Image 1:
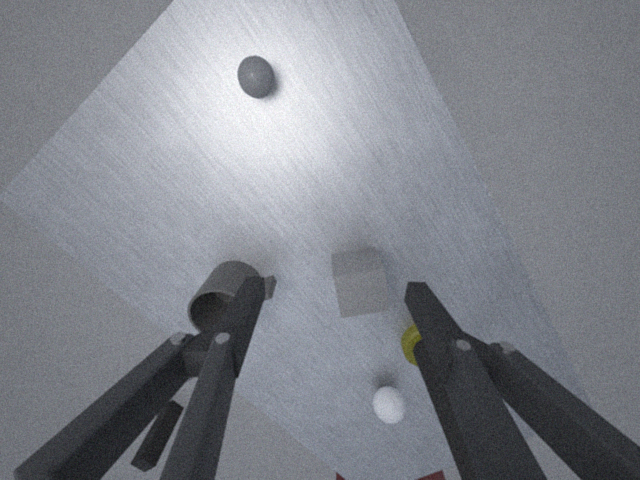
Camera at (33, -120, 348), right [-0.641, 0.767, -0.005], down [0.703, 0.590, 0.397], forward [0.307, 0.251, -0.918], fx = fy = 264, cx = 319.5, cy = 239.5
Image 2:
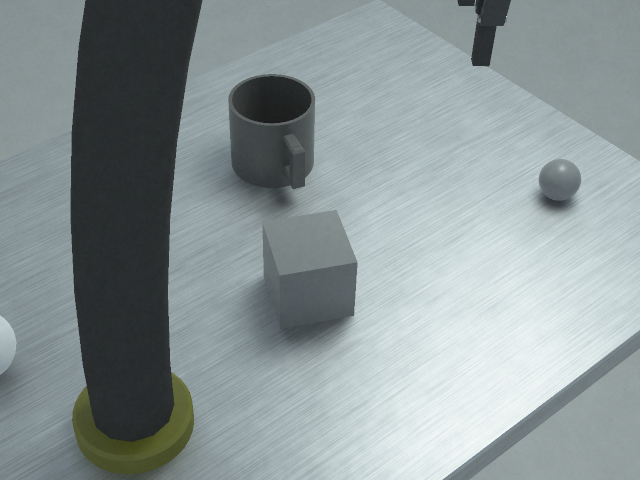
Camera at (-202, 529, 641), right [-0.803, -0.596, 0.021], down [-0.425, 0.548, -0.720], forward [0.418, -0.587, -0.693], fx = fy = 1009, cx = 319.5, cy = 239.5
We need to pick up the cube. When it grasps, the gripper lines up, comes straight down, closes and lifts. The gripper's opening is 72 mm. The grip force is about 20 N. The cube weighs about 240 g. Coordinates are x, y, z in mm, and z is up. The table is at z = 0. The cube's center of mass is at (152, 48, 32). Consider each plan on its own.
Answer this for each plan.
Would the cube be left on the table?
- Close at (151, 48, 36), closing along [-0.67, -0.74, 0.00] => No.
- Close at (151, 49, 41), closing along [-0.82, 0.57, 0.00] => No.
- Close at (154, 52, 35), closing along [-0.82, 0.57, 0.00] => No.
